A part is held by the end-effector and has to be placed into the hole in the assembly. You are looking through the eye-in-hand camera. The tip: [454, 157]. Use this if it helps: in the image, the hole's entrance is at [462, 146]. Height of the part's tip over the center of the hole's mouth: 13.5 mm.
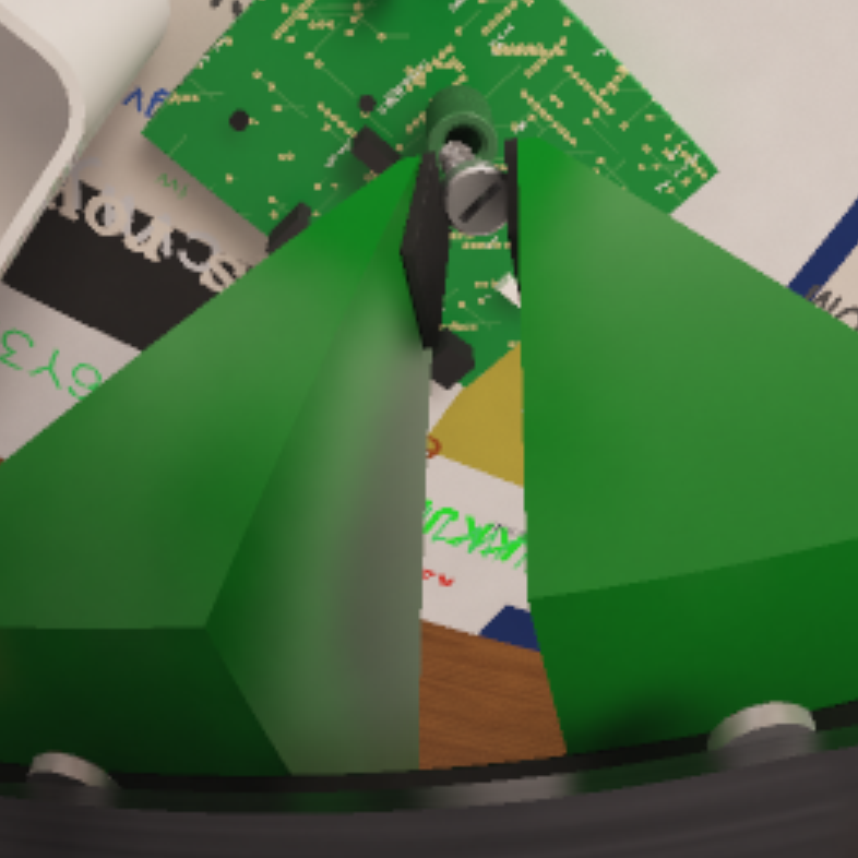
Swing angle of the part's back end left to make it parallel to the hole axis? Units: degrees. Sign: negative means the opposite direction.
+6.1
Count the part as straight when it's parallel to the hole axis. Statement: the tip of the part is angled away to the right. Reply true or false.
false
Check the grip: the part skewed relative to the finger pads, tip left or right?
Left
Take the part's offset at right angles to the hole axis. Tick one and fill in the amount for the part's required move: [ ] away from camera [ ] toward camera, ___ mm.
Away from camera, 4.0 mm
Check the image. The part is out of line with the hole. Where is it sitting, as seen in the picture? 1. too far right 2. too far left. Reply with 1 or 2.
2
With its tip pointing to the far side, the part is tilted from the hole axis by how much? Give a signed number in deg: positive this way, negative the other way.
+7.4
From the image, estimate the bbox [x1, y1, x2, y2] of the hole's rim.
[444, 128, 481, 163]
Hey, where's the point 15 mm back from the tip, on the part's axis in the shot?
[467, 181]
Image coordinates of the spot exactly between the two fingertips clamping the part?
[477, 186]
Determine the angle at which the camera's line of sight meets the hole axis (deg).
23.4 degrees
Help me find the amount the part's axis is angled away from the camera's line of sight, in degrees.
17.5 degrees
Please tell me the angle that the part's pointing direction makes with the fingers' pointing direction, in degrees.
11.1 degrees
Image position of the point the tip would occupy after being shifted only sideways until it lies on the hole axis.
[467, 175]
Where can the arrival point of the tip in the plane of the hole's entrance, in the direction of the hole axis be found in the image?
[450, 129]
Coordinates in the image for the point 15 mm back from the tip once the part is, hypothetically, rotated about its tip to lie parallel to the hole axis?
[460, 193]
